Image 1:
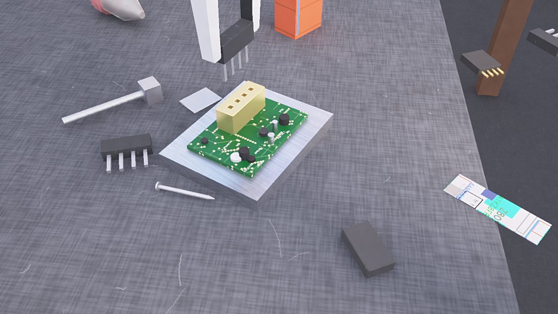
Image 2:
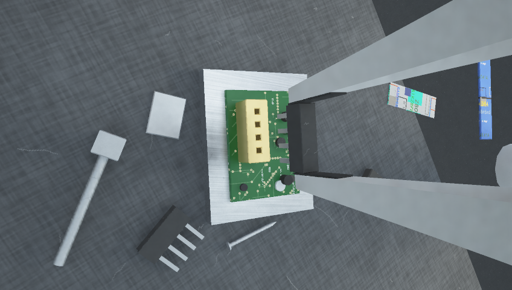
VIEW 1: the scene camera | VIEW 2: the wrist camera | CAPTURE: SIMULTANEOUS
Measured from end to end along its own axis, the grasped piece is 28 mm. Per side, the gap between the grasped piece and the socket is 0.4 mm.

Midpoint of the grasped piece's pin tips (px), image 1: (235, 70)
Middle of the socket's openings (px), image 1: (240, 97)
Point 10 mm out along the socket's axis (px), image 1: (240, 85)
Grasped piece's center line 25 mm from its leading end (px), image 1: (232, 36)
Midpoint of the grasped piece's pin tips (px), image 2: (280, 138)
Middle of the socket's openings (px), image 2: (258, 130)
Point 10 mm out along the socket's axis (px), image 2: (265, 130)
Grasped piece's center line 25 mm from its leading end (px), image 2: (305, 137)
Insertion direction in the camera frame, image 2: [-0.44, 0.02, 0.90]
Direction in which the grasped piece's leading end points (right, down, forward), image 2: [-0.44, -0.01, 0.90]
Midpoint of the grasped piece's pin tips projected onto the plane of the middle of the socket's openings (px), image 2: (260, 139)
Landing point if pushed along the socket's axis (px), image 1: (237, 102)
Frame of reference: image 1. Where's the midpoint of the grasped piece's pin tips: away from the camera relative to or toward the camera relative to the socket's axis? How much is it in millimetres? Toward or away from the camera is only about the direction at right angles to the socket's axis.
Toward, 5.1 mm
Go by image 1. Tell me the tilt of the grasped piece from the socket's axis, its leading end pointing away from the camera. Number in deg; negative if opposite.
1.1
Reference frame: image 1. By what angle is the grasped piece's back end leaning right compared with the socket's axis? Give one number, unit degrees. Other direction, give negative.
-0.8
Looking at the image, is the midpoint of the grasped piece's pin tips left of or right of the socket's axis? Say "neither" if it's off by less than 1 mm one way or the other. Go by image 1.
Left
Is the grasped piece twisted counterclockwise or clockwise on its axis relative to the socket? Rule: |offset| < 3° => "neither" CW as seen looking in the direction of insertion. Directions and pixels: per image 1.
neither
